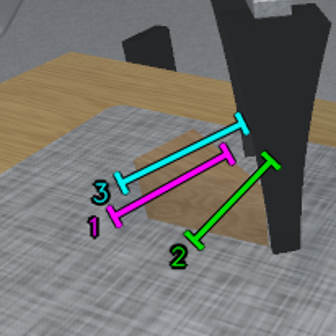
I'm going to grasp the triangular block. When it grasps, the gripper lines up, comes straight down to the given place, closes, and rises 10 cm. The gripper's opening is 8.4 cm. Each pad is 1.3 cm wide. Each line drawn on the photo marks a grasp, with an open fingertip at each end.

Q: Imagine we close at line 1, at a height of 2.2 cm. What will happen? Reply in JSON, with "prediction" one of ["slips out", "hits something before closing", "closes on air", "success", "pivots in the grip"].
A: {"prediction": "success"}
